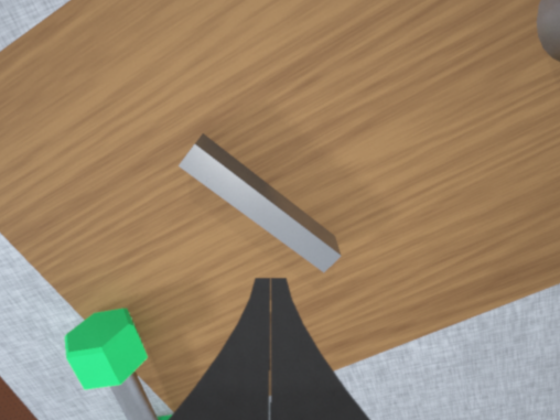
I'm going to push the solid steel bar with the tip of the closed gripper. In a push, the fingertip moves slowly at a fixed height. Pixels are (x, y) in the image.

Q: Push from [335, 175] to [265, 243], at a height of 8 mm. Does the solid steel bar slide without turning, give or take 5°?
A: No
